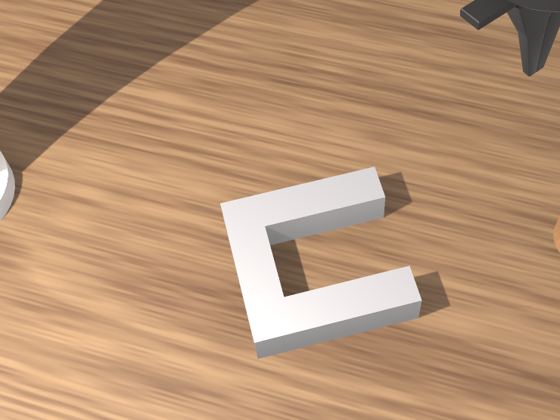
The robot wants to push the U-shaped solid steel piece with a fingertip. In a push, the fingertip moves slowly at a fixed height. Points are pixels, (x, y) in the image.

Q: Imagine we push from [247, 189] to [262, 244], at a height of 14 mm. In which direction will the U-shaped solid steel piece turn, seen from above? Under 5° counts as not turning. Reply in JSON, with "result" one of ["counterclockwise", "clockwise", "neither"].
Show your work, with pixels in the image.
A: In the image, it goes mostly down.
The center of mass is at [306, 262].
The push's line passes left of the center of mass.
Pushing down, left of the center of mass, turns it counterclockwise.
Answer: {"result": "counterclockwise"}
